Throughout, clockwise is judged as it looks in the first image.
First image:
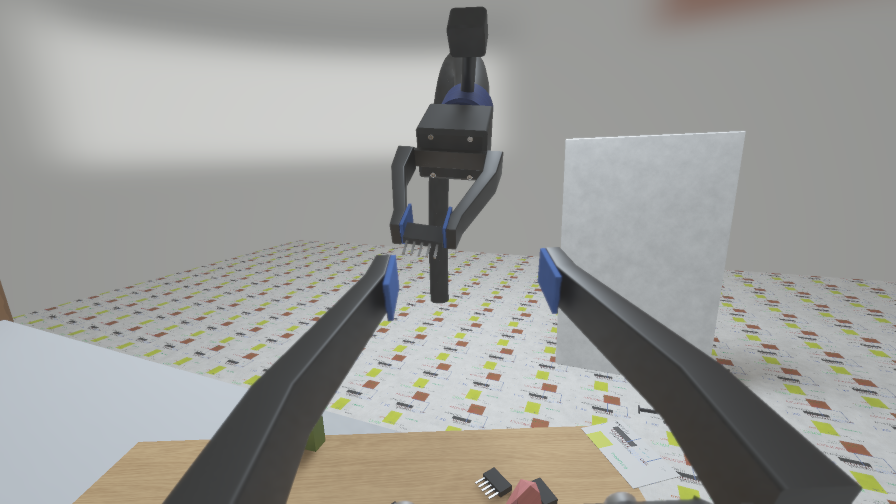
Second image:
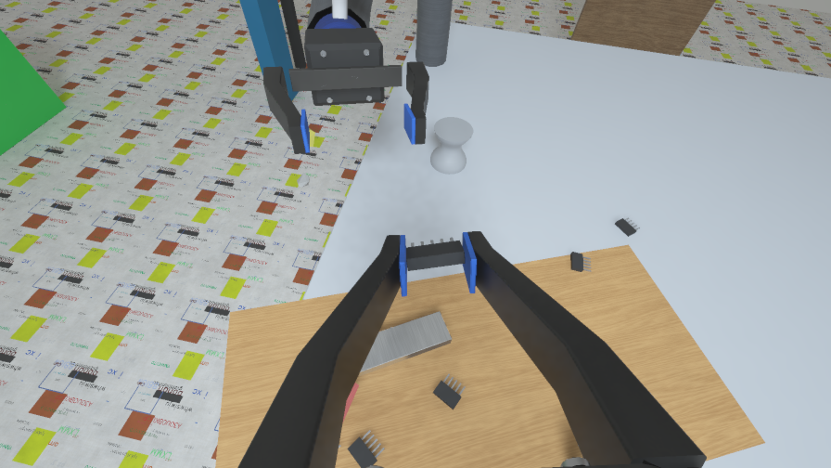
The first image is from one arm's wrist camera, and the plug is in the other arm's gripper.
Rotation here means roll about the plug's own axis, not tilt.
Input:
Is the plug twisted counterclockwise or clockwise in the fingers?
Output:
Clockwise
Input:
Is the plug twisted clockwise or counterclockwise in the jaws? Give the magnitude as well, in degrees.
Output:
Clockwise, 5°
